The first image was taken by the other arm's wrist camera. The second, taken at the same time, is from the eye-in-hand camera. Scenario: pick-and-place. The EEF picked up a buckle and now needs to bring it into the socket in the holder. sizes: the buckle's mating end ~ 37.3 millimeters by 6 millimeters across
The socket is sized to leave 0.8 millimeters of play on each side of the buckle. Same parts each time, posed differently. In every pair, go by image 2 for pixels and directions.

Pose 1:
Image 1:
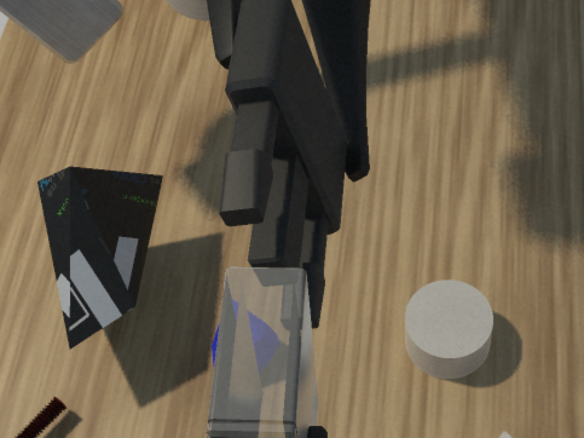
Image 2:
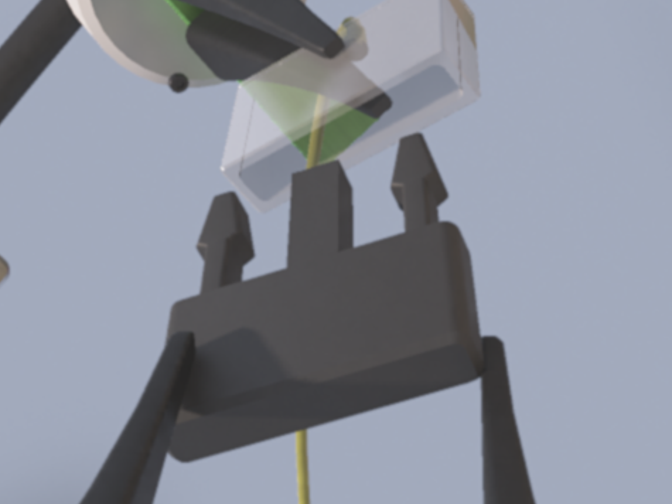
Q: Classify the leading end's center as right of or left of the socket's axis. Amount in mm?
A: left, 3.3 mm
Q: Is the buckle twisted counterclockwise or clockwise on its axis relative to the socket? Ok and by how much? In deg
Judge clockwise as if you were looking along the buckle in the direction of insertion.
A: clockwise, 14°
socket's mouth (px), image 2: (348, 135)
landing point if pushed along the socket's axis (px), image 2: (326, 139)

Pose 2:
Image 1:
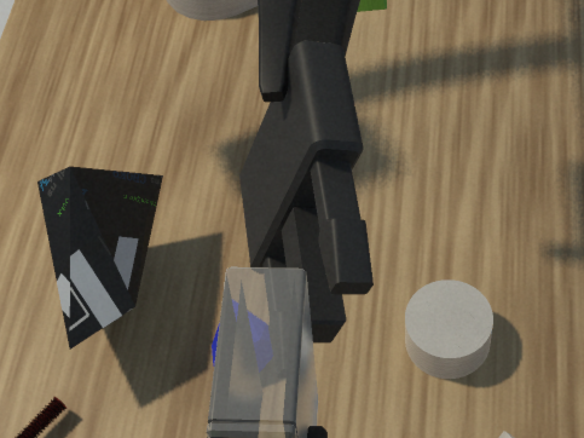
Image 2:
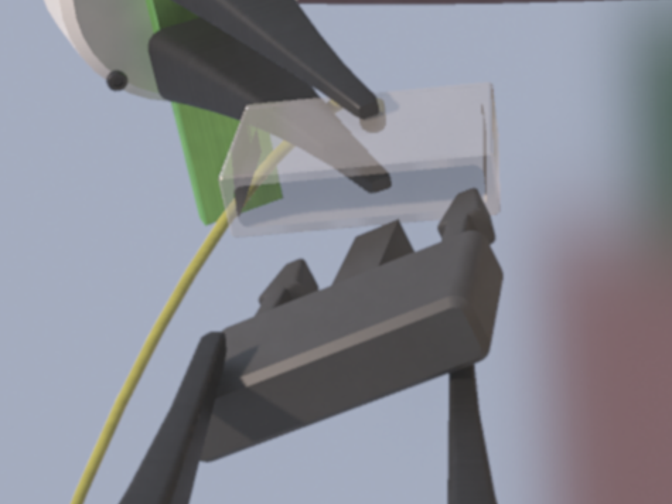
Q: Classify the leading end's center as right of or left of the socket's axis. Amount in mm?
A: right, 5.1 mm
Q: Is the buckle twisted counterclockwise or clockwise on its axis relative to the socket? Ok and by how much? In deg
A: counterclockwise, 19°
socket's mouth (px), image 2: (359, 196)
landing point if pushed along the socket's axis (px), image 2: (387, 231)

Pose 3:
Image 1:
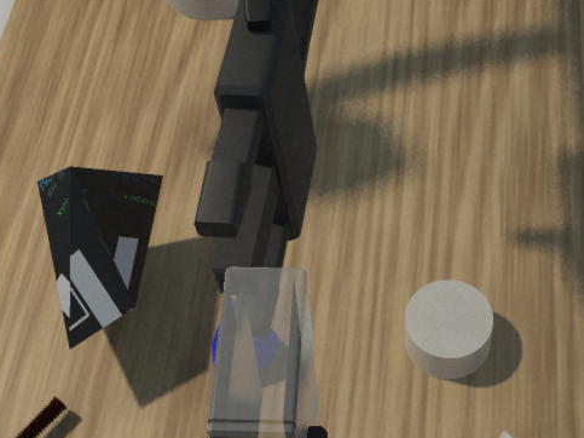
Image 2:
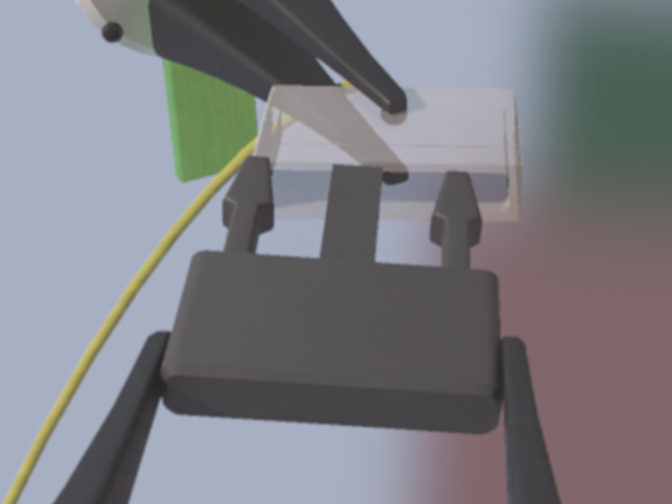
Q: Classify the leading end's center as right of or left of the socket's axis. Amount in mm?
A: left, 4.7 mm
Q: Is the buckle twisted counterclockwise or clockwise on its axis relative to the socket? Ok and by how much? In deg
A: clockwise, 4°
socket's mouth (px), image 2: (386, 191)
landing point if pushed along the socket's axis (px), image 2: (360, 153)

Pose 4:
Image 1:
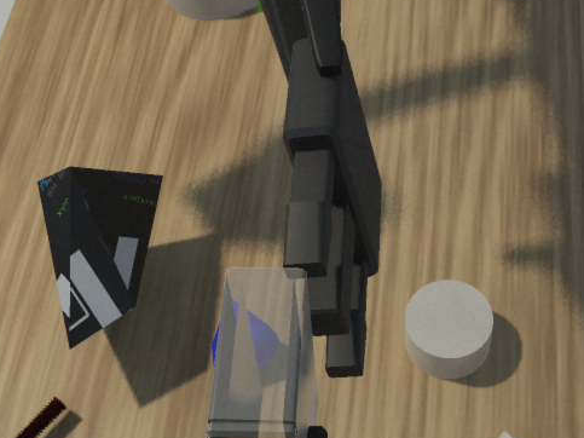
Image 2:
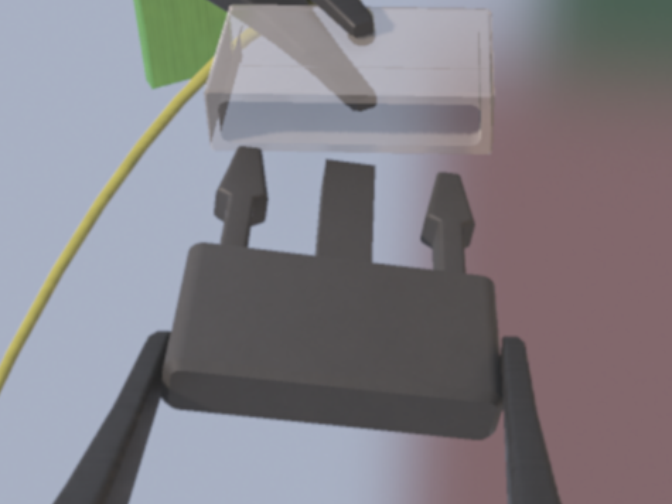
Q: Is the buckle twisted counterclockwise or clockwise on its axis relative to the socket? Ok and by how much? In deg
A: clockwise, 10°
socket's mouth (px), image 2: (350, 124)
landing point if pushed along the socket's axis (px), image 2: (349, 164)

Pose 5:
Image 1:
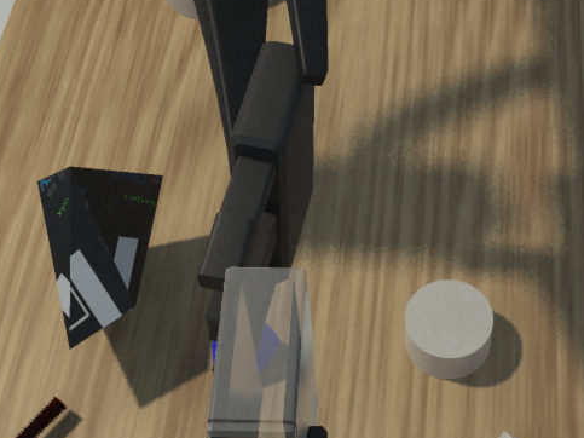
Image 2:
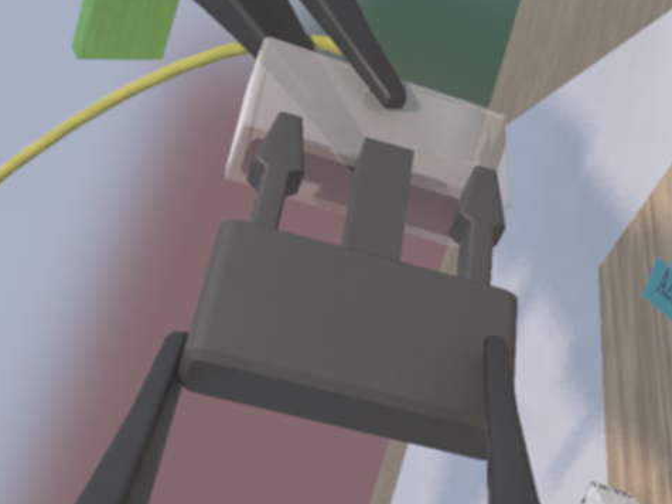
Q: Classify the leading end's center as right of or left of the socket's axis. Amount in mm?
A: right, 1.9 mm
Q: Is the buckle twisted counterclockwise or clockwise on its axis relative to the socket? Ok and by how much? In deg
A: counterclockwise, 3°
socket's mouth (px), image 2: (368, 192)
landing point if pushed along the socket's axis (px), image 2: (385, 151)

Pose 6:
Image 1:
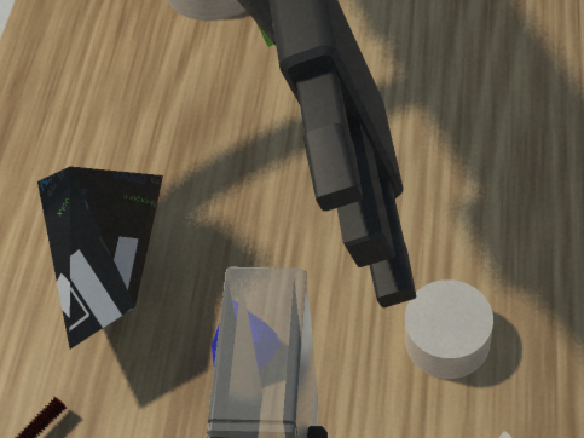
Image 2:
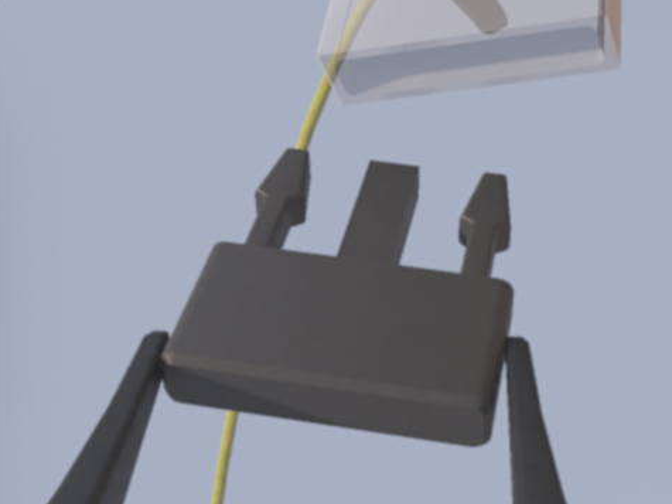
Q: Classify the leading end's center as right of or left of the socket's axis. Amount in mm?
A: left, 7.4 mm
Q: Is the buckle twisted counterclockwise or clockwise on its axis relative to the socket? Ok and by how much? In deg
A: clockwise, 17°
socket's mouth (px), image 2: (466, 62)
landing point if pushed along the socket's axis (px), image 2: (401, 141)
